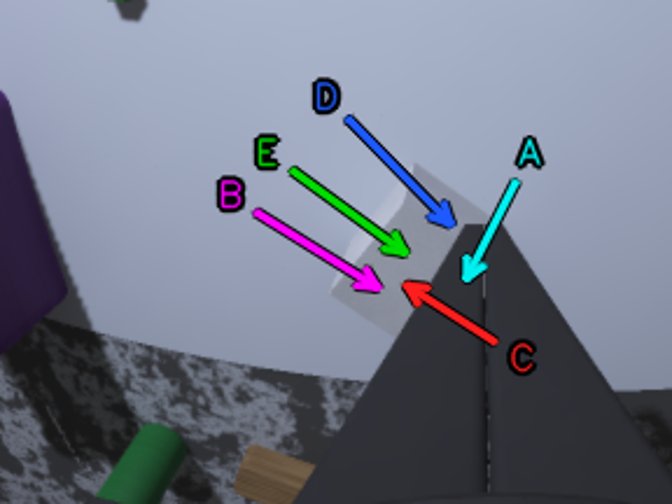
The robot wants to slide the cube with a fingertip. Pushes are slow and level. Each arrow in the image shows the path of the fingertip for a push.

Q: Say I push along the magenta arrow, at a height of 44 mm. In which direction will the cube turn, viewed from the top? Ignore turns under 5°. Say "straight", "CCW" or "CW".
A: CCW
